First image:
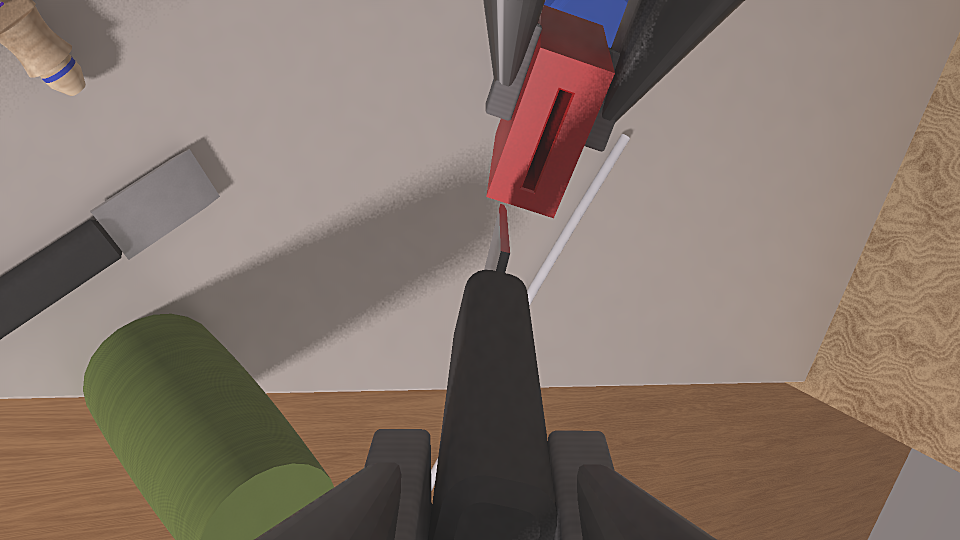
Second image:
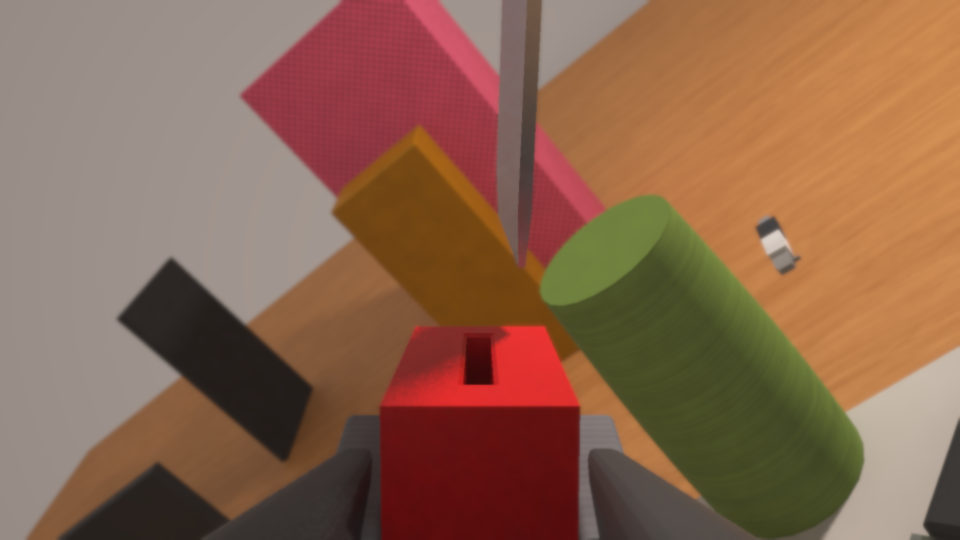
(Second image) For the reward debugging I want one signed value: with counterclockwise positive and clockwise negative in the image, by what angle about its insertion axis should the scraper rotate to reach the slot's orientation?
-5.4°

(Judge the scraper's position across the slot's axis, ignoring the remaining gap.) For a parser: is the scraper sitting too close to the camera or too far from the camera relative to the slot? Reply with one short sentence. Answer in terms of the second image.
It is too far from the camera.

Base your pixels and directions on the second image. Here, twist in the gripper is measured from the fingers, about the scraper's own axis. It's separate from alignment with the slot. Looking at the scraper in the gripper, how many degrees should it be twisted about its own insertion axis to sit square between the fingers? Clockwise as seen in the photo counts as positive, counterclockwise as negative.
-12.8°

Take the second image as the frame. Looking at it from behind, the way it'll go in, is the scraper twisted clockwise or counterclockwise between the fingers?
clockwise

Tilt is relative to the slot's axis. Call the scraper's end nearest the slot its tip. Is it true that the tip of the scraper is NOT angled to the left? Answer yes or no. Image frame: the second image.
no

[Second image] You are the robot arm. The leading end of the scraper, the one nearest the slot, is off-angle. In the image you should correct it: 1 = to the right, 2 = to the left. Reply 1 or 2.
1

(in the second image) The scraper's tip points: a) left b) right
a

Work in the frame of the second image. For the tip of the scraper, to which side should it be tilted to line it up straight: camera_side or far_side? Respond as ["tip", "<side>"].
["tip", "camera_side"]

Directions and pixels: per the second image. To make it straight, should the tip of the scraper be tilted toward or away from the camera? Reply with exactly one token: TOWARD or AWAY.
TOWARD

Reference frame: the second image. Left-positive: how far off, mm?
-4.4 mm

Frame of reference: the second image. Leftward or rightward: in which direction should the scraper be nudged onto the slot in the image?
Leftward

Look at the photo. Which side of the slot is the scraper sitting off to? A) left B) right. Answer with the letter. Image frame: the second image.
B
